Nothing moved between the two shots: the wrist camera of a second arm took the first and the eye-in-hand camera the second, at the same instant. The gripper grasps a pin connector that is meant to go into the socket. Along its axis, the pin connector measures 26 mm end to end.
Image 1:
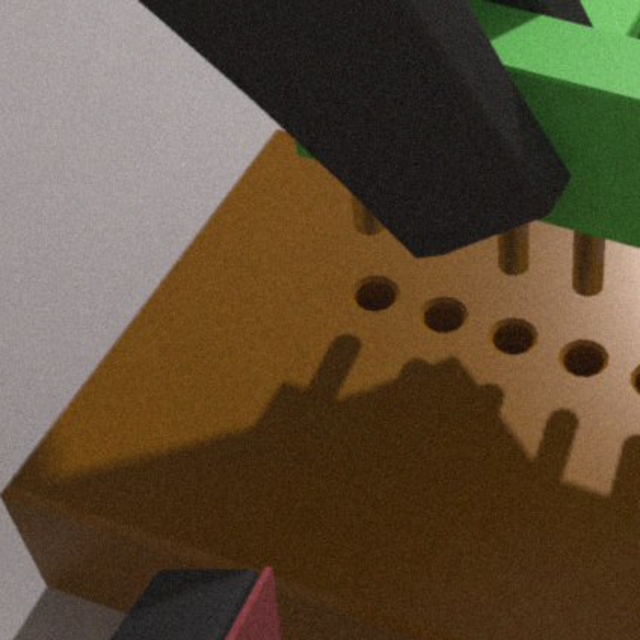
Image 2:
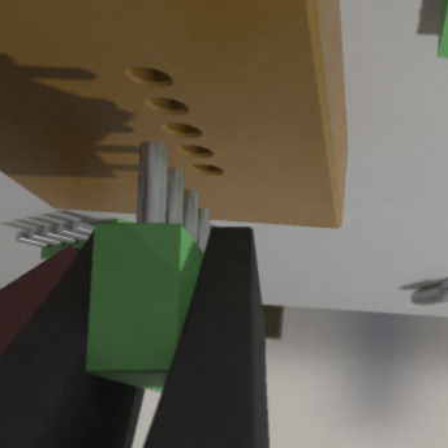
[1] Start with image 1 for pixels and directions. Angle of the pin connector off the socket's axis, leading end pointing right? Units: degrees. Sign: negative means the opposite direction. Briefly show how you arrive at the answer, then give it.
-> Leading end at (513,265)
20 mm back along its center line: (511,95)
If it were straight, that would be at (511,106)
The difference has a component of 0.2 px left
At about 11.09 px/mm, that's 0.2 / 11.09 = 0.0 mm
Its tail end leans asin(0.0 / 20) = 0° that way
=> 0

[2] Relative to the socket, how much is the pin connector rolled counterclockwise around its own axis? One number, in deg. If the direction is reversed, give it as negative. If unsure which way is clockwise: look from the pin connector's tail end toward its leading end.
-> 0

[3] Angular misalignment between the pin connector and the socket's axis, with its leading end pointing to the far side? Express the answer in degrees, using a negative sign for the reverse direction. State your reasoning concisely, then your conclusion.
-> Leading end at (513,265)
20 mm back along its center line: (511,95)
If it were straight, that would be at (511,106)
The difference has a component of 11.2 px to the far side
At about 7.3 px/mm, that's 11.2 / 7.3 = 1.5 mm
Its tail end leans asin(1.5 / 20) = 4° that way, so its leading end points to the near side
=> -4

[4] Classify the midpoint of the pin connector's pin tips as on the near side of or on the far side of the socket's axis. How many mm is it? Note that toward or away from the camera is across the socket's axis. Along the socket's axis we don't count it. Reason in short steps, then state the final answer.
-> Image 1: leading end at (513,265), socket at (513,336)
Image 2: leading end at (186,193), socket at (182,130)
Let g be the gap along the axis, d the offset away from image 1's camera, and s the offset to the right in image 1
s ≈ 0.2 mm
In image 1 it looks 7.1 mm out along the axis: 0.67 g + 0.74 d = 7.1
In image 2 it looks 8.0 mm out along the axis: 0.94 g - 0.21 d + 0.27 s = 8.0
Solving: g = 8.8 mm, d = 1.6 mm
=> far side, 1.6 mm
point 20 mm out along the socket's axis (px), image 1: (511,193)
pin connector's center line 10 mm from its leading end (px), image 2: (183,266)
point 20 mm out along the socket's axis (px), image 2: (166,275)
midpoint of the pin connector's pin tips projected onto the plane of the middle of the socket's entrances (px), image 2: (193,130)
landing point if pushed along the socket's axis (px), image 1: (514,324)

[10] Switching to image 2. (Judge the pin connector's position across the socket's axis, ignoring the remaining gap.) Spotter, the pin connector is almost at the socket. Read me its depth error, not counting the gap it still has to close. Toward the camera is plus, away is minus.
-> +0.9 mm
